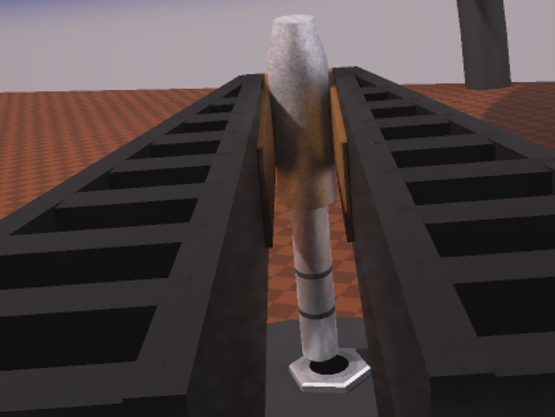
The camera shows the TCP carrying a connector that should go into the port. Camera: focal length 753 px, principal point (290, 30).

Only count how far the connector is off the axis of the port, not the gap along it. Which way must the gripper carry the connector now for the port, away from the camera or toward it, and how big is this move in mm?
Toward the camera, 2.9 mm.

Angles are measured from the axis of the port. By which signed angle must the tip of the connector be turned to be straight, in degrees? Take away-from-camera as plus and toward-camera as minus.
-9°

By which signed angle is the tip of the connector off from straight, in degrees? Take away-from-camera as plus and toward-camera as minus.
+9°

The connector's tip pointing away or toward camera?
away

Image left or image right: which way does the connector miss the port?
Image left

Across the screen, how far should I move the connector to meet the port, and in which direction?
1.3 mm to the right

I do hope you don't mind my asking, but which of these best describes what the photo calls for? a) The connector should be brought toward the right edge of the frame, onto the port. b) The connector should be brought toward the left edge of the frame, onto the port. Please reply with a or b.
a
